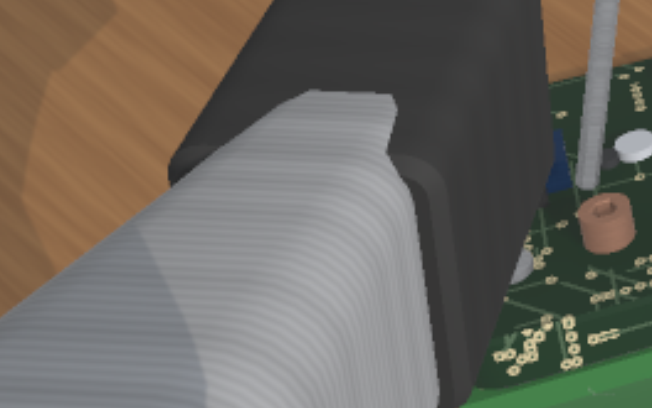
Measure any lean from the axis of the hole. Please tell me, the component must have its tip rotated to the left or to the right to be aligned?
To the right.

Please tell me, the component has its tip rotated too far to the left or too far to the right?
Too far to the left.

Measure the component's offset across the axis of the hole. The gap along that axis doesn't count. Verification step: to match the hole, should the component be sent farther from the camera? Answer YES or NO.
NO

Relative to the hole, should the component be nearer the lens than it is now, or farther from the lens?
Nearer

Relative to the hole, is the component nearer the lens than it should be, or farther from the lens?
Farther

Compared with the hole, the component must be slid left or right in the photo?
Right
